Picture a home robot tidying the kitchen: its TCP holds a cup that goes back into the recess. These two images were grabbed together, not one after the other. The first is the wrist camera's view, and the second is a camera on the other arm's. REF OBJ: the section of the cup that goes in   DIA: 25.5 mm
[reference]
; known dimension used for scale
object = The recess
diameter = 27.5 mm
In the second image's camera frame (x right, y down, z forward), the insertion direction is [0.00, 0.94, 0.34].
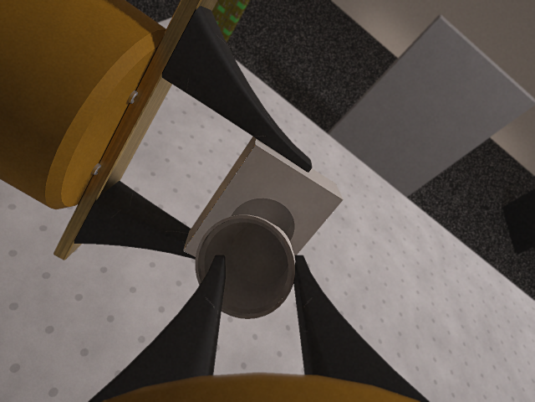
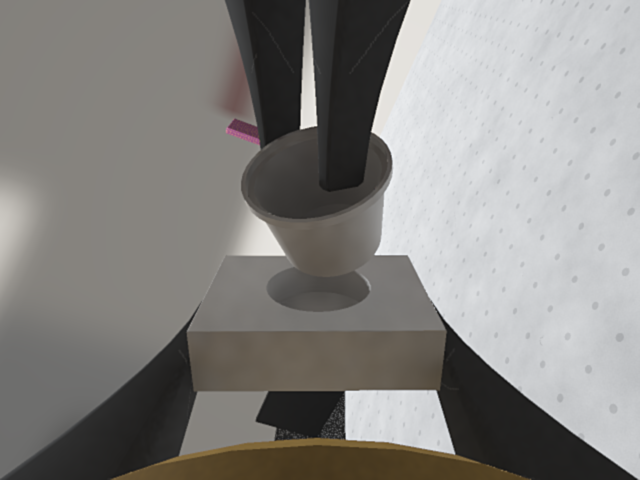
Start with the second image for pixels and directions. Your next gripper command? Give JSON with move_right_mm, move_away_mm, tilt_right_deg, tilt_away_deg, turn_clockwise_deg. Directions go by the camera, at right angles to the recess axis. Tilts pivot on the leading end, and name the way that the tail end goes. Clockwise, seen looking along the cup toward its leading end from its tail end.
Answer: {"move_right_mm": -3.6, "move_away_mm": -1.7, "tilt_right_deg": 10, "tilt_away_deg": 26, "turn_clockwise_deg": 0}

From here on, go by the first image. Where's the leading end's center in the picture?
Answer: [260, 253]

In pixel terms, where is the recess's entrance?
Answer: [261, 227]

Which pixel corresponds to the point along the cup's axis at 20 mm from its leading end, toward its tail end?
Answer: [245, 265]

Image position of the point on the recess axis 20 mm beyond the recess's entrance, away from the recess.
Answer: [262, 256]

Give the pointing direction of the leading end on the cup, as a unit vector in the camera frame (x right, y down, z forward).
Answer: [0.23, -0.03, 0.97]

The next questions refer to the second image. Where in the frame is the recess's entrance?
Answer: [318, 285]

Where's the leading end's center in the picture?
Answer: [332, 237]

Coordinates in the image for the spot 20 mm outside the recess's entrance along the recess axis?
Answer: [318, 213]

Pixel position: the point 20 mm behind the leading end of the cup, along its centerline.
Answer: [317, 178]

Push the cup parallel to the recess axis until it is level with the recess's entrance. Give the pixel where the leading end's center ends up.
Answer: [331, 282]

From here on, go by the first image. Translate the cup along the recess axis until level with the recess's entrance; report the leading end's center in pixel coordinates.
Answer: [260, 235]
